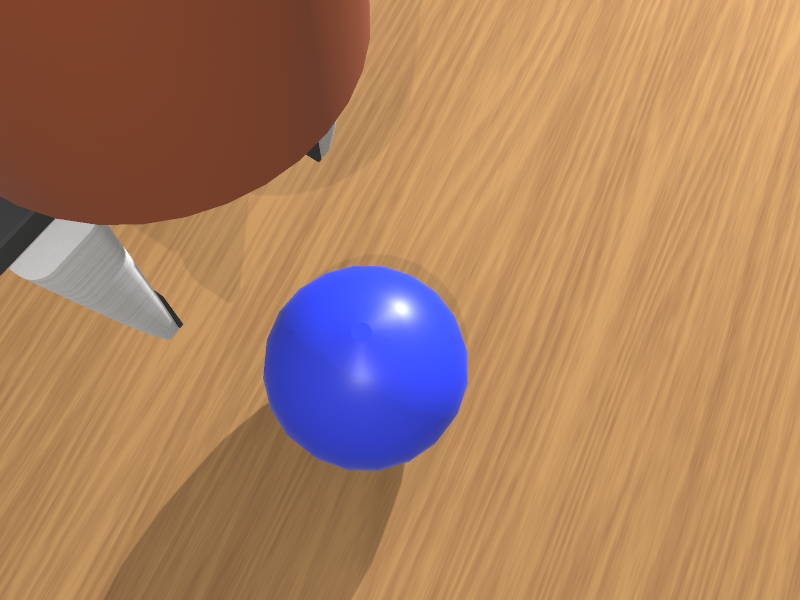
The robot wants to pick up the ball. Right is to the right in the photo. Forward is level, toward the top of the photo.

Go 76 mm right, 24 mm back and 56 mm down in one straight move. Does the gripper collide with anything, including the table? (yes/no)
yes
